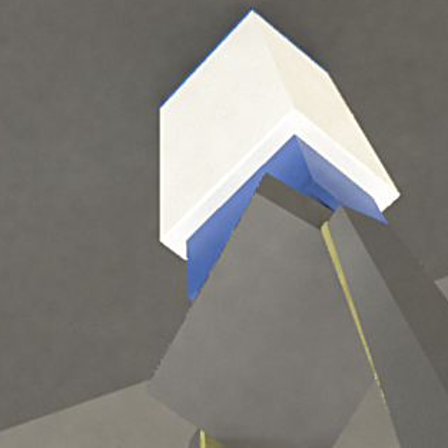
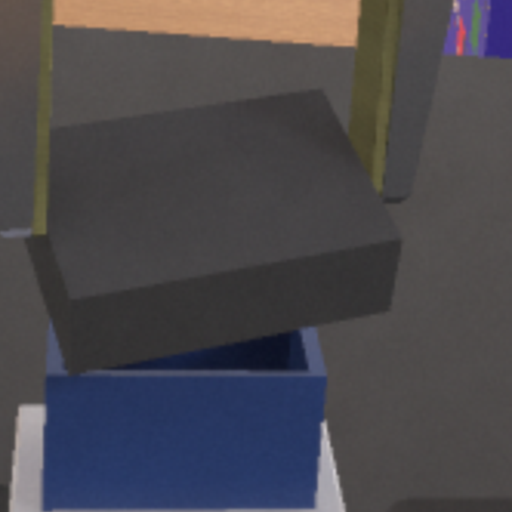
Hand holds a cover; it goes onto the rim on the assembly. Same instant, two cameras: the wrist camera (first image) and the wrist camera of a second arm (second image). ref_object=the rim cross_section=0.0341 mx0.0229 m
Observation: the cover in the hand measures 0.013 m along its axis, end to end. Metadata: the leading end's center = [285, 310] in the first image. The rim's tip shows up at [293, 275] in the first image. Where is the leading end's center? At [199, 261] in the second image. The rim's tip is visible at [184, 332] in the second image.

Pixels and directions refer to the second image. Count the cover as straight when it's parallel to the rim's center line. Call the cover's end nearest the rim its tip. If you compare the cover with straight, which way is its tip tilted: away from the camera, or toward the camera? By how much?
Away from the camera, 20 degrees
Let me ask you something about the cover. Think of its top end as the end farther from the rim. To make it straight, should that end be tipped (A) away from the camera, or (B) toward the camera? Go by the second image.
A
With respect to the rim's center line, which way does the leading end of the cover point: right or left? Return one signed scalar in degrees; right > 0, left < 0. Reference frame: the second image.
-1
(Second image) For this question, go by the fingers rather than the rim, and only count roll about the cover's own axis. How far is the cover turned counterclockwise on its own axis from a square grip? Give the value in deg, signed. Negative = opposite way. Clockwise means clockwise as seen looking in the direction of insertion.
+1
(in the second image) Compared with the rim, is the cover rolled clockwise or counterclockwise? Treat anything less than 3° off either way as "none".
Counterclockwise
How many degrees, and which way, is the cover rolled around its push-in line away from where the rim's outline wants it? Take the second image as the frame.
15° counterclockwise.
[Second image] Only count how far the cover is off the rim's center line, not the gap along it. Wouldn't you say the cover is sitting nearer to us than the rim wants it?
Yes
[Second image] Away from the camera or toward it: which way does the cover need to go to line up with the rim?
away
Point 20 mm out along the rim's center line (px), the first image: [315, 353]
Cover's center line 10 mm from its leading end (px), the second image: [204, 202]
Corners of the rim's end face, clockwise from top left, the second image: [51, 291], [307, 294], [327, 376], [45, 375]
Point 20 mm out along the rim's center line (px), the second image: [193, 187]
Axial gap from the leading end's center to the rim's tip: 11.7 mm
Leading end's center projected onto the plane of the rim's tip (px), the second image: [194, 346]
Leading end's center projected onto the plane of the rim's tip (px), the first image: [275, 267]
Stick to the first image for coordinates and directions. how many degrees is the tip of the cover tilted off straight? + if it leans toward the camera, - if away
-17°
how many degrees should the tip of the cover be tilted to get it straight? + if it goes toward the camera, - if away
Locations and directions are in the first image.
+17°
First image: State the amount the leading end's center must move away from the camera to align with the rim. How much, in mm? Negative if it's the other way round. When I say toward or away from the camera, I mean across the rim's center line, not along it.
+2.5
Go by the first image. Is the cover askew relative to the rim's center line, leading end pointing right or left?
Right
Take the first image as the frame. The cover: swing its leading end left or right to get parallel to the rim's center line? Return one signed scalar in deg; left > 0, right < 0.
+11
